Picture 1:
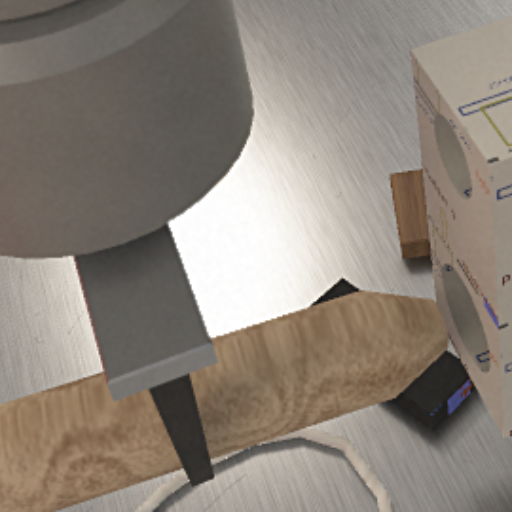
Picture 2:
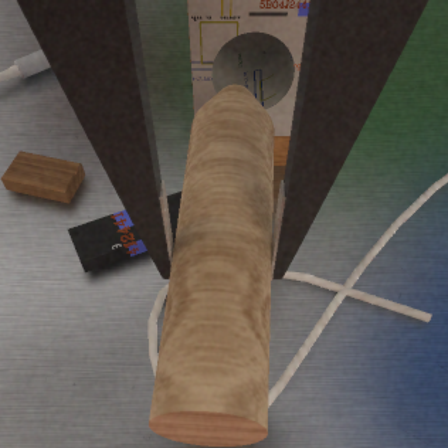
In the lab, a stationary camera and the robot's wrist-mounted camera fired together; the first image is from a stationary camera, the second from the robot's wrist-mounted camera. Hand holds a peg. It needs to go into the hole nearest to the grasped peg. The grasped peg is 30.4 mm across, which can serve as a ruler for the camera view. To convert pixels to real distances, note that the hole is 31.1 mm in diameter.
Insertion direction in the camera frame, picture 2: [0.00, -0.89, 0.46]
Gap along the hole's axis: 5.2 mm
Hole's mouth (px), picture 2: [252, 75]
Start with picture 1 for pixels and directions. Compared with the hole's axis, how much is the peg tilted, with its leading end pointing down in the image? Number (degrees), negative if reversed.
3
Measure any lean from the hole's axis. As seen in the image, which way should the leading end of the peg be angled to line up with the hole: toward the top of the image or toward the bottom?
top
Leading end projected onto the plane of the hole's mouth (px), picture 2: [235, 93]
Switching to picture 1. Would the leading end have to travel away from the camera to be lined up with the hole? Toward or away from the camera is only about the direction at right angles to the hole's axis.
No
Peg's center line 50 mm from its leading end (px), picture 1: [266, 379]
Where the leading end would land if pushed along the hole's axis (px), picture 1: [457, 317]
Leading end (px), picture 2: [235, 101]
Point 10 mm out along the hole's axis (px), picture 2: [253, 92]
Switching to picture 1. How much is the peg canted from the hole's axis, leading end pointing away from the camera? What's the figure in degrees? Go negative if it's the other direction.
-2
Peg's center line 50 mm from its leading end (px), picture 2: [227, 198]
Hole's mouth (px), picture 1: [465, 317]
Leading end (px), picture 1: [440, 323]
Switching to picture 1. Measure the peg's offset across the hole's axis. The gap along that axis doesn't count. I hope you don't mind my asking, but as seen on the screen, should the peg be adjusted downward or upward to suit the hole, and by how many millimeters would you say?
Downward, 1.0 mm
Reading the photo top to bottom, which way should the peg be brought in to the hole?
Toward the bottom
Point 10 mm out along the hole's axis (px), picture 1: [431, 330]
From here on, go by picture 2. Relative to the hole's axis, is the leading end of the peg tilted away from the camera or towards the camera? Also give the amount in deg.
0°
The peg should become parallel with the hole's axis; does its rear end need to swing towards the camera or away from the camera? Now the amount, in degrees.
0°
